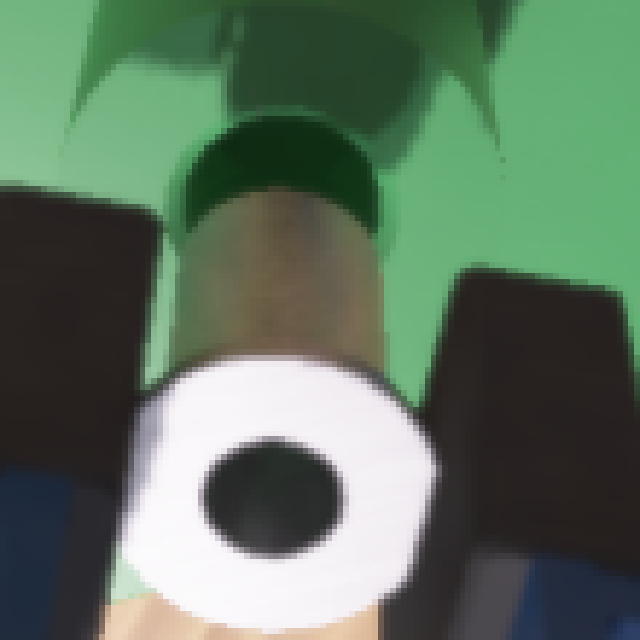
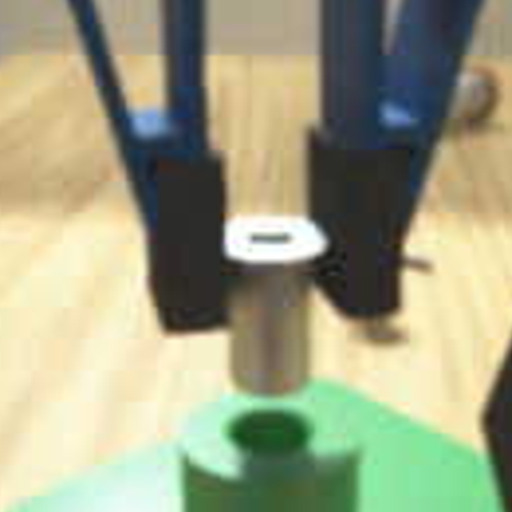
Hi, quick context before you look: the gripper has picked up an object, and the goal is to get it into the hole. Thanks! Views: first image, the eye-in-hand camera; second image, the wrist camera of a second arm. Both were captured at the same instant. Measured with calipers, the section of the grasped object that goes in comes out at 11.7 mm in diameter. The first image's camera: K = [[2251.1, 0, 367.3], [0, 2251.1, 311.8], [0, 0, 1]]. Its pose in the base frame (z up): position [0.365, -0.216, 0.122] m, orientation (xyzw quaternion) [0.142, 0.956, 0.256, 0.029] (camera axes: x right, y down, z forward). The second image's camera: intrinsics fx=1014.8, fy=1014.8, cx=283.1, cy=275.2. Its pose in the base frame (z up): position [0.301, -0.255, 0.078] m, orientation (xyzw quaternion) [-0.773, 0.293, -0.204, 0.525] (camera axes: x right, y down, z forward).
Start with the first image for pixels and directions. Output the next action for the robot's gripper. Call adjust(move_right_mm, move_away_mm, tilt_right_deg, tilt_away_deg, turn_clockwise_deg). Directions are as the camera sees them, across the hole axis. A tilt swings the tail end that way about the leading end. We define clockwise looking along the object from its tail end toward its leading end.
adjust(0.0, -0.1, 0, 0, 0)
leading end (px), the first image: (279, 282)
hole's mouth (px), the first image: (281, 213)
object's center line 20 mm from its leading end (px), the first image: (273, 482)
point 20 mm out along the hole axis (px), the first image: (275, 391)
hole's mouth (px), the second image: (270, 430)
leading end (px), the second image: (270, 379)
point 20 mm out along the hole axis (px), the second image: (270, 304)
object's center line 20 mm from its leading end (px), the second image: (270, 248)
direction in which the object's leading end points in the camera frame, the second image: [0.00, 0.93, 0.37]
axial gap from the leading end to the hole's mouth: 8.2 mm
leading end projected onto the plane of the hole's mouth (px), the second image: (270, 429)
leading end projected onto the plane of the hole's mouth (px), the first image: (281, 215)
